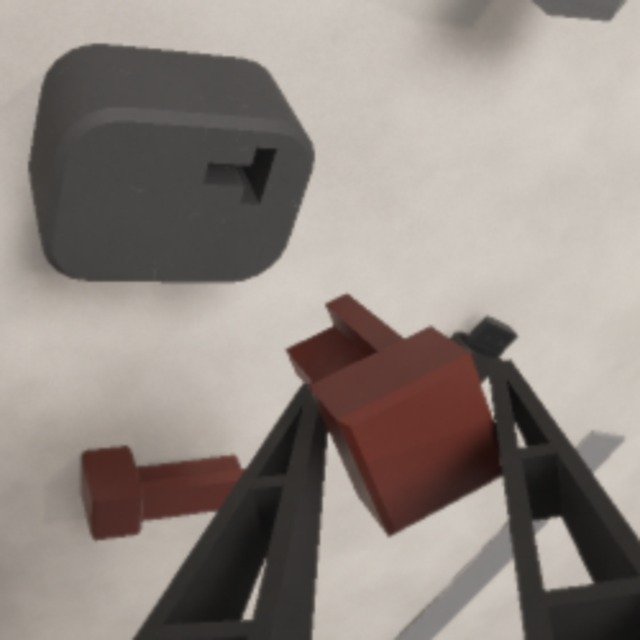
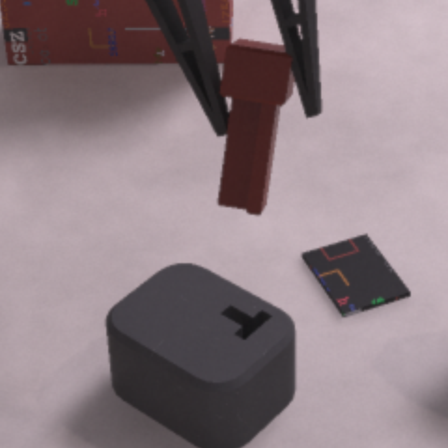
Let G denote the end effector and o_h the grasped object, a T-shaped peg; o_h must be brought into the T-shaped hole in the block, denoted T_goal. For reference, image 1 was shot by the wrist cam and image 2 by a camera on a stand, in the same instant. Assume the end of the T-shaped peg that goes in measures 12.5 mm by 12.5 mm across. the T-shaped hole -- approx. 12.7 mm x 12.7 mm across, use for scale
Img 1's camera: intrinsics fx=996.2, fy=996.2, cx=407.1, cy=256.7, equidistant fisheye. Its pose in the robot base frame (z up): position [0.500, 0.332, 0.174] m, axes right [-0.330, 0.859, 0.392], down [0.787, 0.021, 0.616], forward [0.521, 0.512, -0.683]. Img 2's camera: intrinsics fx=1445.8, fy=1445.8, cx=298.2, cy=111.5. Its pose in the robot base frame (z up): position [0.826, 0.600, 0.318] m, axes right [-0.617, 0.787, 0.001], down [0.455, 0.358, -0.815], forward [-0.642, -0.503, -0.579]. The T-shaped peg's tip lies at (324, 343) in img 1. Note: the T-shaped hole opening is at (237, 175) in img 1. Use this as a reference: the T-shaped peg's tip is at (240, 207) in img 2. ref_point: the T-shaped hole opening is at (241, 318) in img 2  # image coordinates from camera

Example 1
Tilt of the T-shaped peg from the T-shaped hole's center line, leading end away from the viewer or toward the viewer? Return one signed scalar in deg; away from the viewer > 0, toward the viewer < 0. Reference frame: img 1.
+26
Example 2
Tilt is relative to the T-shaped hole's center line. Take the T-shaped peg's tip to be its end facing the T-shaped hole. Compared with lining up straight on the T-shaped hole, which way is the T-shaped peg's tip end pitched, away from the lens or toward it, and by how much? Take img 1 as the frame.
Away from the lens, 26°
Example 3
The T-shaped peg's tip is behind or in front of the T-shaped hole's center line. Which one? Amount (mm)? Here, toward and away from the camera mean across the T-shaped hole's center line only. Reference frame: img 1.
3.2 mm behind
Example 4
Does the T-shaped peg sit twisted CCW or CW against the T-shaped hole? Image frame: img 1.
It sits twisted 30° CCW.
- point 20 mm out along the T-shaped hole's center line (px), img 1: (268, 240)
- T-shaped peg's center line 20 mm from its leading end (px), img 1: (365, 384)
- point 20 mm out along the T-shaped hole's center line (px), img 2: (240, 266)
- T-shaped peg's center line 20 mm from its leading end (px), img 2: (251, 135)
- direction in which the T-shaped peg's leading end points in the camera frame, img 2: [-0.14, 0.98, 0.16]
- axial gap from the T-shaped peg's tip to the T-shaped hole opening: 43.9 mm
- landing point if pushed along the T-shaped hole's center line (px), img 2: (244, 326)
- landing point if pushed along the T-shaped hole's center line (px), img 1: (247, 185)
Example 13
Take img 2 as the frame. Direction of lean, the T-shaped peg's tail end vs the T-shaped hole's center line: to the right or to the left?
right
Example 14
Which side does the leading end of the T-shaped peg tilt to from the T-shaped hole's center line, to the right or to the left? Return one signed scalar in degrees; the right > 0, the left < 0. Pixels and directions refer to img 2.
-9
